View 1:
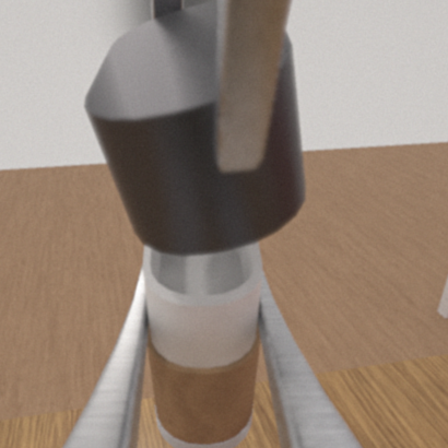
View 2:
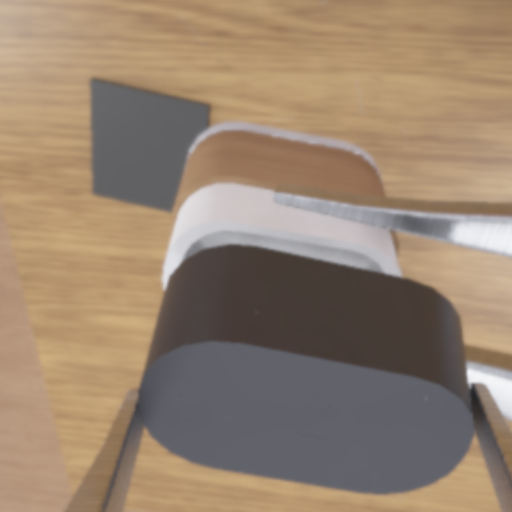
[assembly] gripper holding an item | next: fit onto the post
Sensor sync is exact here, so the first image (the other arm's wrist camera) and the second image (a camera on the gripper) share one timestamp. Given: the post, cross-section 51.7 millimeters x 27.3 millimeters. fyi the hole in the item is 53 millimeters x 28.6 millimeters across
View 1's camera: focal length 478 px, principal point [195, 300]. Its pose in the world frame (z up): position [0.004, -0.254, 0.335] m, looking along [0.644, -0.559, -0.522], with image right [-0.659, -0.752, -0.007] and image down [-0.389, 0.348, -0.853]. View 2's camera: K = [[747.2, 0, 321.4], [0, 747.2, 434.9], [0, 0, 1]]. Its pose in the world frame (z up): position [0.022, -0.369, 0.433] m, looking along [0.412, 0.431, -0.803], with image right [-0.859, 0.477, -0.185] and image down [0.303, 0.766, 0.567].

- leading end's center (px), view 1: [216, 169]
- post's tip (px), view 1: [200, 231]
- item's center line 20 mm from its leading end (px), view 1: [194, 72]
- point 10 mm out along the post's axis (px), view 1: [200, 196]
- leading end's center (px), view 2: [313, 329]
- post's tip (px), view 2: [285, 292]
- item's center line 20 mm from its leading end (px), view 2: [308, 406]
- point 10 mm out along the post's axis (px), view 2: [285, 315]
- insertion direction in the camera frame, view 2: [-0.04, -0.63, 0.78]
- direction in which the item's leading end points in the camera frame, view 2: [0.04, -0.77, 0.63]
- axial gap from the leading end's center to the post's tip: 19.6 mm
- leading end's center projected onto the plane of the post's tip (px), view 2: [310, 281]
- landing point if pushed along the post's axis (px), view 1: [215, 243]

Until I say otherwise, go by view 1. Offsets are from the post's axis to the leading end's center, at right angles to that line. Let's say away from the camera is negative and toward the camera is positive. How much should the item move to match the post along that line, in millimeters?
-4.8 mm

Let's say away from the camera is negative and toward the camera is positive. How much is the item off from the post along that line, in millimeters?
+4.8 mm

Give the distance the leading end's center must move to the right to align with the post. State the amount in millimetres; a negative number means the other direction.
-3.6

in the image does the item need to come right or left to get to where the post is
left

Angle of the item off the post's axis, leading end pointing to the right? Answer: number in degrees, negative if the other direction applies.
13

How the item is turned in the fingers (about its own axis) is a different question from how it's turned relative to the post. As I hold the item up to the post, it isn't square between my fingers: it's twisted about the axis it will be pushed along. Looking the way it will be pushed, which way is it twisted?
Clockwise

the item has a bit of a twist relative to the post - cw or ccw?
cw

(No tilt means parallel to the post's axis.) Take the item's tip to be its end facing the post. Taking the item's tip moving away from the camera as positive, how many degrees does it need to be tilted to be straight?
2°

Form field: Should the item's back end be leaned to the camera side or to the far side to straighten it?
The back end should be leaned 2° to the camera side.
